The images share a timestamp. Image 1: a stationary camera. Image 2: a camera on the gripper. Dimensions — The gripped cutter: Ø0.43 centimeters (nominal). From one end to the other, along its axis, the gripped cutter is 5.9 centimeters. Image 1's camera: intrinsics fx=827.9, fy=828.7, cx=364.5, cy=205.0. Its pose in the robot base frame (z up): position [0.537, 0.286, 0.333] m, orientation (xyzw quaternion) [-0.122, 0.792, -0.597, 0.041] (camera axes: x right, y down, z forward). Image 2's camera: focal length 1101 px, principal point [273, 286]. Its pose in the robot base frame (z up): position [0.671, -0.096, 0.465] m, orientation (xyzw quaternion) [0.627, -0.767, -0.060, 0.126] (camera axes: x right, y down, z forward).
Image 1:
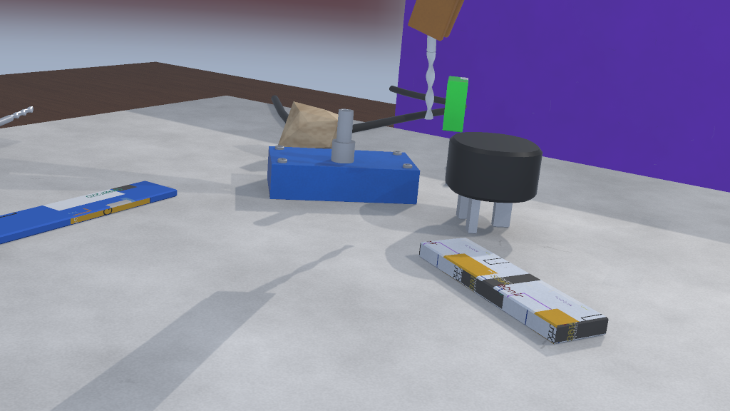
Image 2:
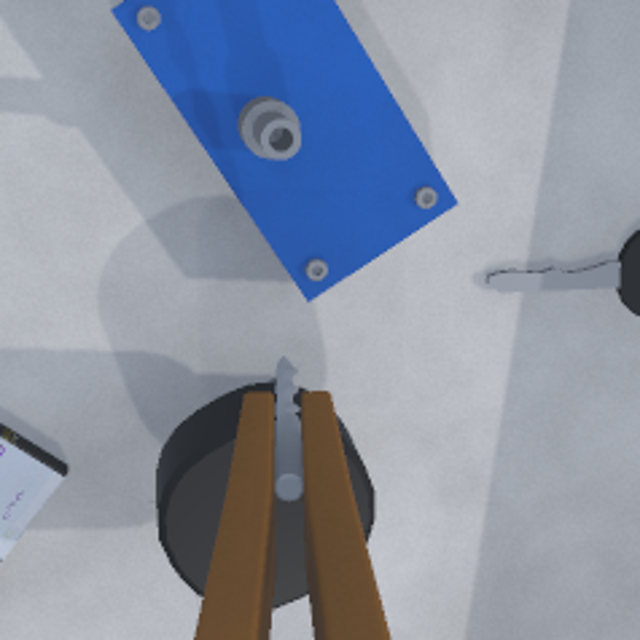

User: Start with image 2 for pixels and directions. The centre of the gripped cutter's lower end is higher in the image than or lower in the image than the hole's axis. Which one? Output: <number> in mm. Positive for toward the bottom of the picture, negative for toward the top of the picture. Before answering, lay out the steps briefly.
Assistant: Leading end at [287, 365], hole at [281, 139]
Gap along the axis ≈ 2.2 mm
Pushed straight in, it lands at [285, 362]
Its miss has a component of 222.6 px toward the bottom of the picture
Scale that way ≈ 5.04 px/mm
Offset = 222.6 / 5.04 = 44.2 mm
So: +44.2

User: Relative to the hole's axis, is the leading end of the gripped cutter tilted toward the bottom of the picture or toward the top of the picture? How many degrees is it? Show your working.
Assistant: Leading end at [287, 365]
50 mm back along its center line: [288, 463]
If it were straight, that would be at [329, 470]
The difference has a component of 7.9 px toward the top of the picture
At about 6.07 px/mm, that's 7.9 / 6.07 = 1.3 mm
Its back end leans asin(1.3 / 50) = 1° that way, so its leading end points toward the bottom of the picture
So: 1° down

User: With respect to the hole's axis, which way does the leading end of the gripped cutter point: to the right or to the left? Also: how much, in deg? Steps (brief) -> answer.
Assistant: Leading end at [287, 365]
50 mm back along its center line: [288, 463]
If it were straight, that would be at [329, 470]
The difference has a component of 40.5 px to the left
At about 6.52 px/mm, that's 40.5 / 6.52 = 6.2 mm
Its back end leans asin(6.2 / 50) = 7° that way, so its leading end points to the right
So: 7° right
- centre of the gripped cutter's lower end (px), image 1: [428, 118]
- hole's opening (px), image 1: [346, 110]
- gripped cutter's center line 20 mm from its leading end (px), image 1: [430, 78]
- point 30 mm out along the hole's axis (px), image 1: [350, 50]
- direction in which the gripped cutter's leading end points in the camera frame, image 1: [-0.01, 0.92, 0.38]
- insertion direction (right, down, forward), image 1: [-0.08, 0.96, 0.28]
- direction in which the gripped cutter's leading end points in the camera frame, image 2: [0.01, -0.23, 0.97]
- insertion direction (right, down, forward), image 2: [-0.12, -0.25, 0.96]
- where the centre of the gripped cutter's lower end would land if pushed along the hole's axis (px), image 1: [428, 123]
